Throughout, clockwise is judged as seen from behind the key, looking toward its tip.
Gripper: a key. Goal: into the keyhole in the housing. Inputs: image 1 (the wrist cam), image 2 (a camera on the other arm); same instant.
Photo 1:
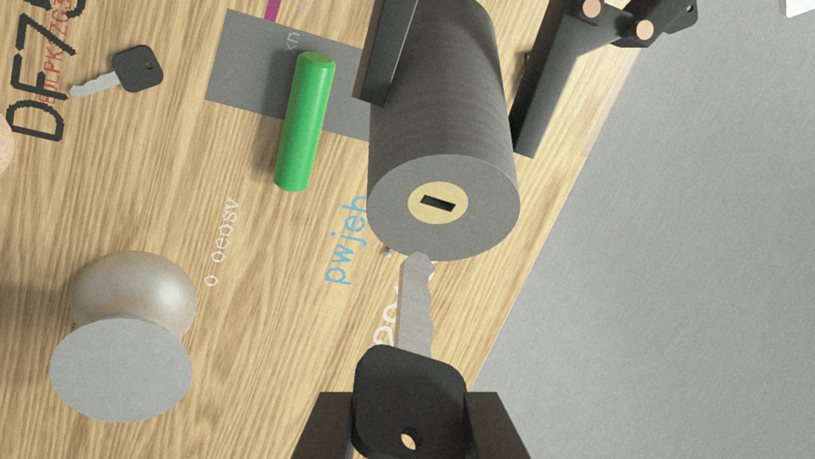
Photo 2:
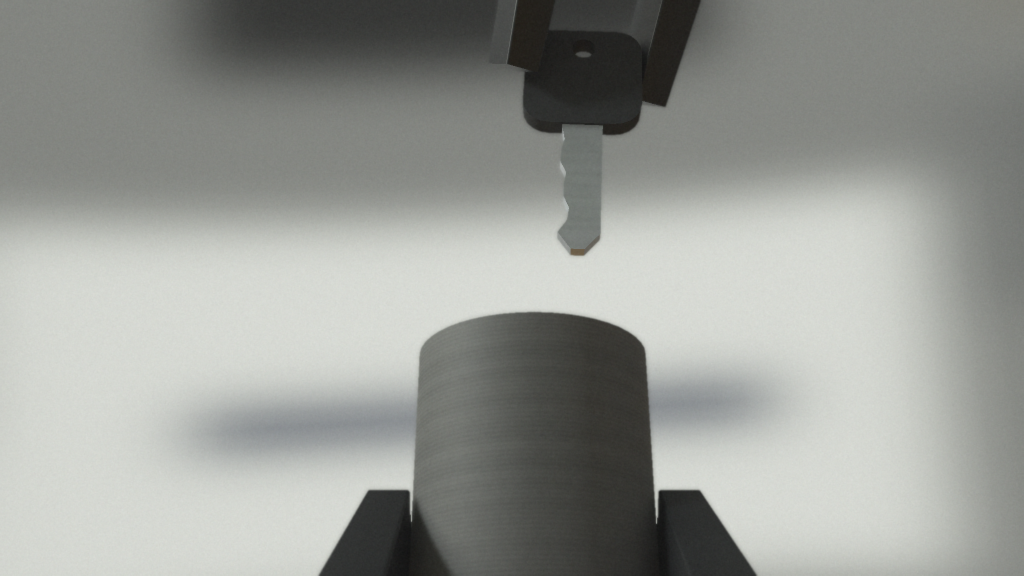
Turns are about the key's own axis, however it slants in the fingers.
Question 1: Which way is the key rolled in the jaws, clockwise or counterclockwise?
Clockwise
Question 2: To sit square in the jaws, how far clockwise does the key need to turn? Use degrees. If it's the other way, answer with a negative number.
-24.1
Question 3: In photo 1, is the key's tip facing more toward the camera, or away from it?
Away
